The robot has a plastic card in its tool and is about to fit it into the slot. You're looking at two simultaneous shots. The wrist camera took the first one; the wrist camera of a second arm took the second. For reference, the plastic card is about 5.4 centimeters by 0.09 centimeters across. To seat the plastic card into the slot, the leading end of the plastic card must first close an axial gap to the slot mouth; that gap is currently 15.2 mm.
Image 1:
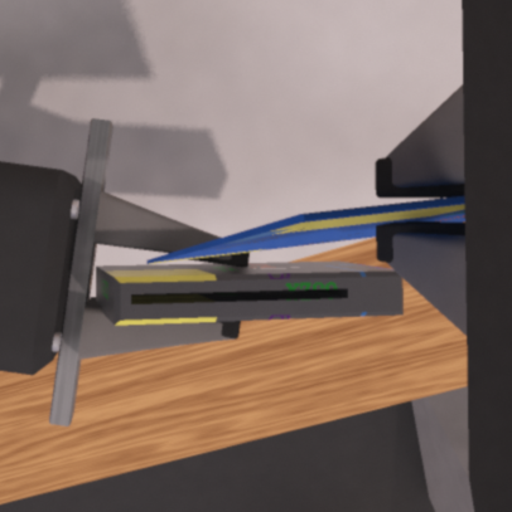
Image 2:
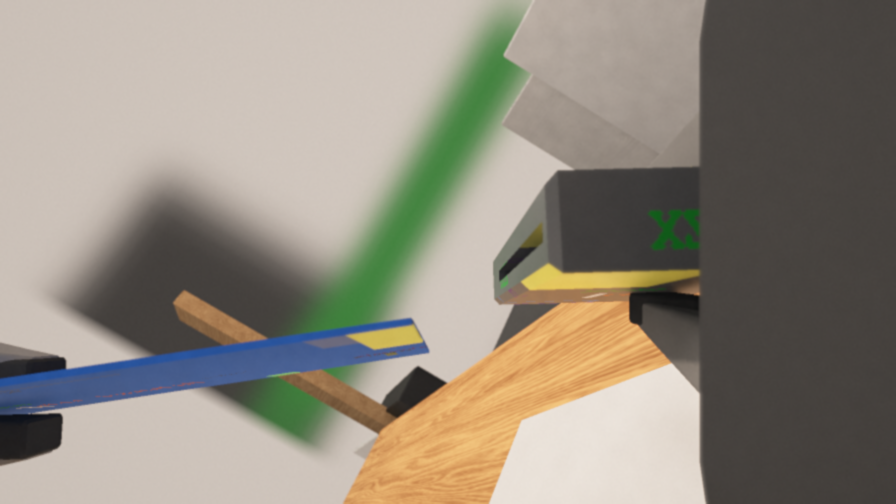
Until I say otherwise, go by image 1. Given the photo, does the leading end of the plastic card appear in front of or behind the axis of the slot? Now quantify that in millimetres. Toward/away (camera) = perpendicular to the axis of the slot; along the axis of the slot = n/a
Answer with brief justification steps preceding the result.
Image 1: tip at x=264, y=248, slot at x=243, y=296
Image 2: tip at x=423, y=340, slot at x=514, y=260
Let g be the gap along the axis, d the offset away from image 1's camera, and s the offset downward in image 1
s ≈ -12.1 mm
In image 1 it looks 1.0 mm out along the axis: 0.34 g + 0.94 d + 0.09 s = 1.0
In image 2 it looks 14.9 mm out along the axis: 0.99 g + 0.12 d - 0.02 s = 14.9
Solving: g = 15.2 mm, d = -3.3 mm
So: In front, 3.3 mm
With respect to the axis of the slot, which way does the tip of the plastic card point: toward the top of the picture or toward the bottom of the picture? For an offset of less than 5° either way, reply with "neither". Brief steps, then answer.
Tip at x=264, y=248
50 mm back along its center line: x=373, y=225
If it were straight, that would be at x=377, y=264
The difference has a component of 36.5 px toward the top of the picture
At about 6.38 px/mm, that's 36.5 / 6.38 = 5.7 mm
Its rear end leans asin(5.7 / 50) = 7° that way, so its tip points toward the bottom of the picture
So: Down
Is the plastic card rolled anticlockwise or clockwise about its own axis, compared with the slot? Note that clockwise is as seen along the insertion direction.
Anticlockwise
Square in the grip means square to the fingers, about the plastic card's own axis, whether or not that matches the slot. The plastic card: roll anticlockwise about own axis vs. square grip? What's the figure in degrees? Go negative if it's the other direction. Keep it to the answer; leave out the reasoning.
+6
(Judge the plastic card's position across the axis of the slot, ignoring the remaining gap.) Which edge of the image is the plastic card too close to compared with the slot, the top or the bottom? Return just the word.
top
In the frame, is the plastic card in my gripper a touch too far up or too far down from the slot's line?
up
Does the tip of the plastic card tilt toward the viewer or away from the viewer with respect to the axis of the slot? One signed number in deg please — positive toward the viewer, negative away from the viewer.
-2
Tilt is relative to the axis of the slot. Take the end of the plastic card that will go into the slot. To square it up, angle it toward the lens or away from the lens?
Toward the lens
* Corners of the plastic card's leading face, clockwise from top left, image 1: x=152, y=259, x=368, y=234, x=368, y=237, x=153, y=263
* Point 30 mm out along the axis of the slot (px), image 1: x=290, y=313
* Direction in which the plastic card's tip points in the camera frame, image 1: [-0.18, 0.14, 0.97]
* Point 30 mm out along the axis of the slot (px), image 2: x=332, y=265
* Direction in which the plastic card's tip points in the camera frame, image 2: [0.99, -0.14, 0.03]
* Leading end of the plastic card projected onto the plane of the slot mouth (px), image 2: x=517, y=337
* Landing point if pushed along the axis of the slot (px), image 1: x=242, y=245
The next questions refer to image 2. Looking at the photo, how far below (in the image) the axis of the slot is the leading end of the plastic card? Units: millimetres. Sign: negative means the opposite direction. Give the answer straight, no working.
+12.5
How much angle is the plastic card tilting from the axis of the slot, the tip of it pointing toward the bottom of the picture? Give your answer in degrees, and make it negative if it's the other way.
-7
